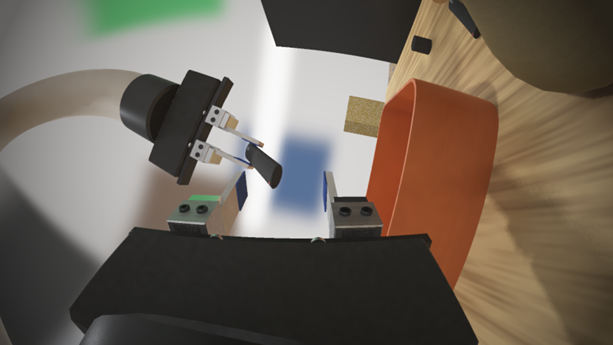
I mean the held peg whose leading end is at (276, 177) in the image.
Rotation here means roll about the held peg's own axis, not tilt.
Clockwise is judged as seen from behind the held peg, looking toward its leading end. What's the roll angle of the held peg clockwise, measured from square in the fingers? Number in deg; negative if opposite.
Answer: 11
